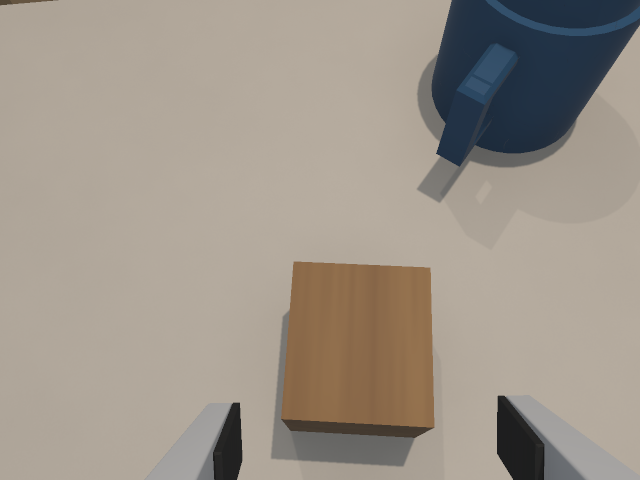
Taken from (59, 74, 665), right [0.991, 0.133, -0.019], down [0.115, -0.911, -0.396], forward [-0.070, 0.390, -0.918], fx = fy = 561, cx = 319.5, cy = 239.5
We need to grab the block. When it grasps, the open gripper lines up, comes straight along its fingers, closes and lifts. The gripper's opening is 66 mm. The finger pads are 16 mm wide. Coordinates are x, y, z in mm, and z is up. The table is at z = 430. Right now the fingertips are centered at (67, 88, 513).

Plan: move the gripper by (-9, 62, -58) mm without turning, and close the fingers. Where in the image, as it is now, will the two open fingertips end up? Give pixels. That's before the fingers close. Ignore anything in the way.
(271, 276) and (436, 272)

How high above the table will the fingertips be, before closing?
24 mm

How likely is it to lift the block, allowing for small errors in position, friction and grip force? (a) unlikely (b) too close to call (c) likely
c
